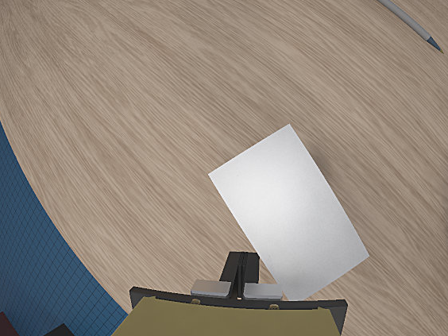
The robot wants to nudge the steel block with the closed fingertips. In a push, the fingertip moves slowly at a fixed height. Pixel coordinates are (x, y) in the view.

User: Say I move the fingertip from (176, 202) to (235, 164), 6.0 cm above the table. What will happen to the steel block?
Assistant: It slides, and turns clockwise by about 20° (seen from above).
